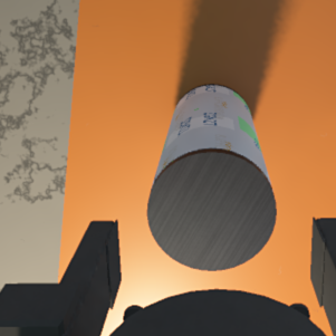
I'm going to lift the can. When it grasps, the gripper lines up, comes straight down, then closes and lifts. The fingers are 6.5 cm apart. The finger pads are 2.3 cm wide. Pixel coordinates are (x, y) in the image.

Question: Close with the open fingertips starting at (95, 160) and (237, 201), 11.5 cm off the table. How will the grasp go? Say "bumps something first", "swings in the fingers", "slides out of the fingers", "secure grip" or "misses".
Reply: bumps something first
